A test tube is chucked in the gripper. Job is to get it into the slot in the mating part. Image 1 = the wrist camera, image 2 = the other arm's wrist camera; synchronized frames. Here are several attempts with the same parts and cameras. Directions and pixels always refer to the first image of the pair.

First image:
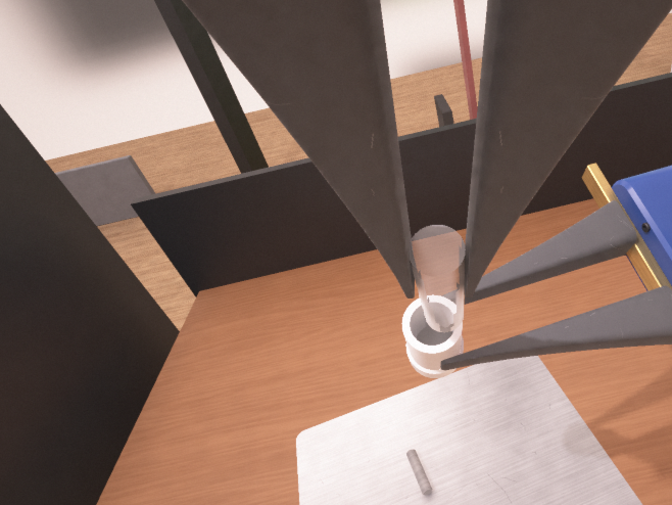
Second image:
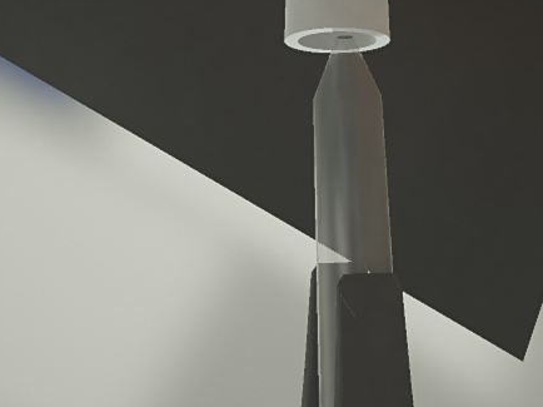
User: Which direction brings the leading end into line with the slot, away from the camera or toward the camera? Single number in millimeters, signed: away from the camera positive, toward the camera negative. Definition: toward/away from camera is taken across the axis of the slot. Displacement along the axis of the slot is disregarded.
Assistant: 0.4
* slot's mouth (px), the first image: (432, 323)

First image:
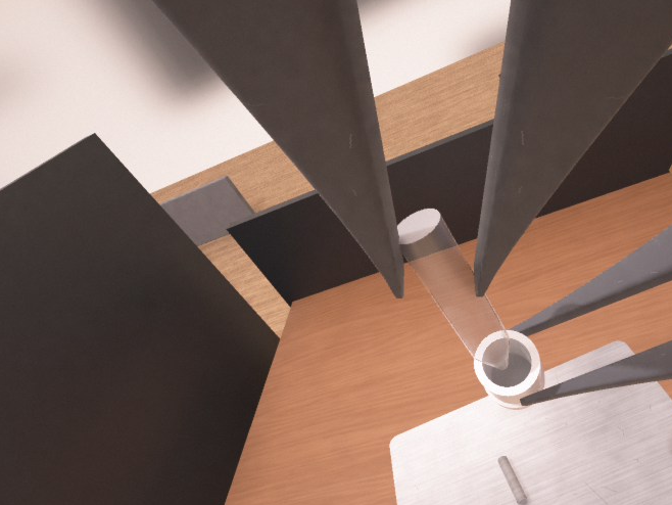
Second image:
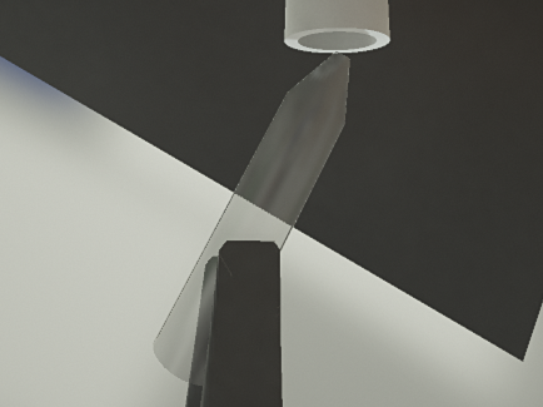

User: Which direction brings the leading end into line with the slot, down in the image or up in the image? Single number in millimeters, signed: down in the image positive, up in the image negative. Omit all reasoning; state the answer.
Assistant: -1.9
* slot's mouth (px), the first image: (506, 362)

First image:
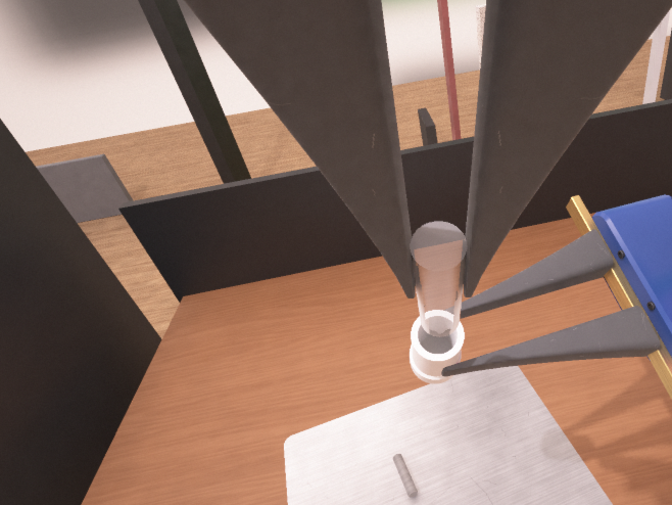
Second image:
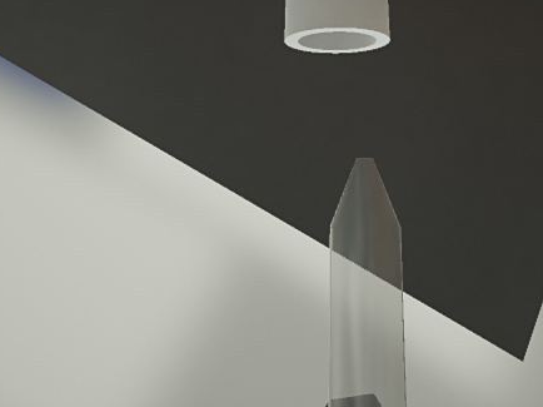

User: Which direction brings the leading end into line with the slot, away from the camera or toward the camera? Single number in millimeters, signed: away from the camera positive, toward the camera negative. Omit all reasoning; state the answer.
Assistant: 6.3
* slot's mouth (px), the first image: (437, 334)

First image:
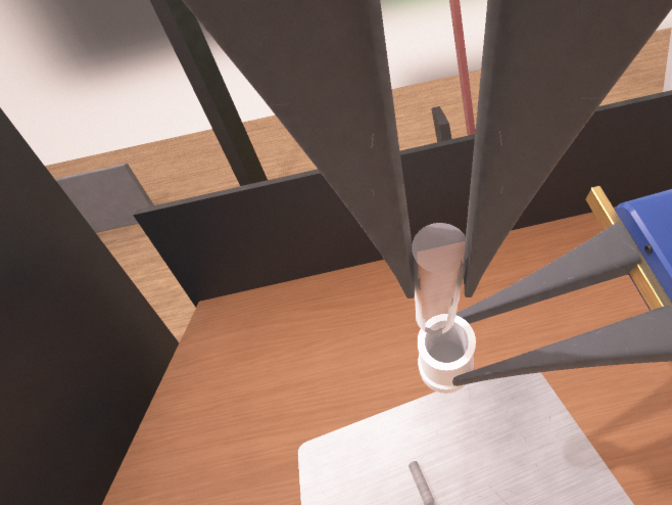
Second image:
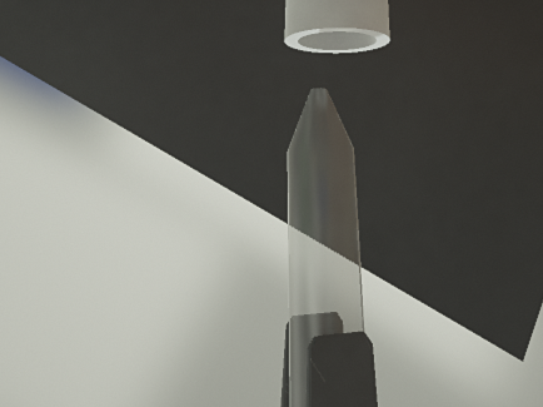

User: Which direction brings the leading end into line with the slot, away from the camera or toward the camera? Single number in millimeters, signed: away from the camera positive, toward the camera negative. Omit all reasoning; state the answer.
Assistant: -3.3
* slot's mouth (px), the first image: (446, 341)

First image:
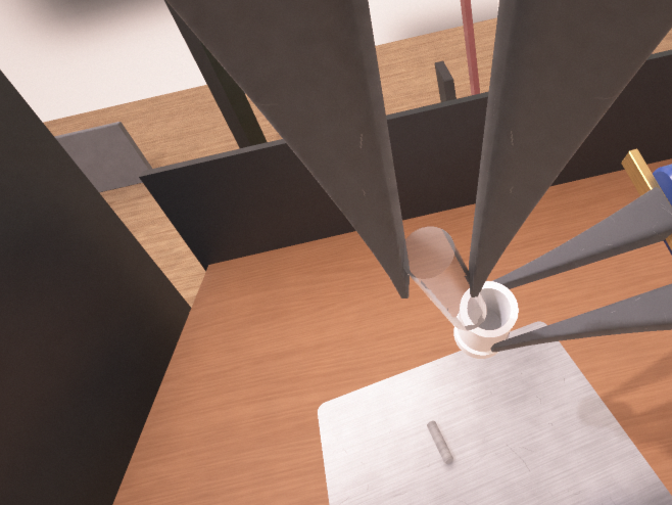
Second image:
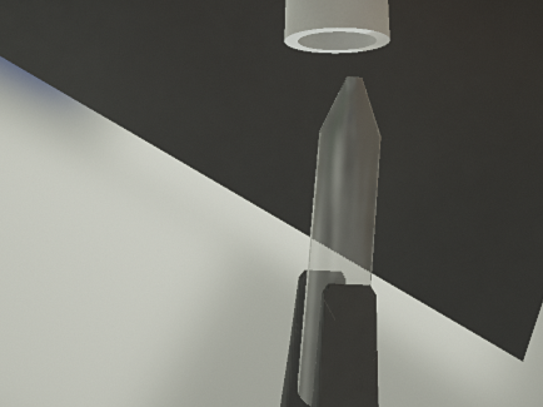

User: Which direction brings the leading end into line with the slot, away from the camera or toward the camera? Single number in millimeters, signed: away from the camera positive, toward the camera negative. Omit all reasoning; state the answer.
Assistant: 9.4
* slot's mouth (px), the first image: (488, 308)

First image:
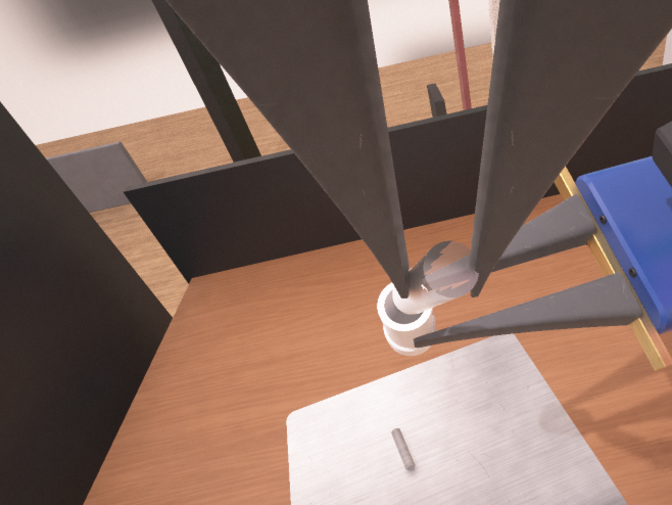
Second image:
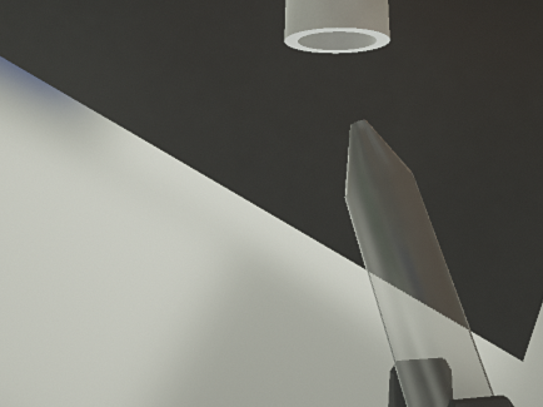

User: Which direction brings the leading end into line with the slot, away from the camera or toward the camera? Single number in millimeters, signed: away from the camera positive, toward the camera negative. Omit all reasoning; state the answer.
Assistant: 4.7
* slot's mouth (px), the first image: (404, 304)
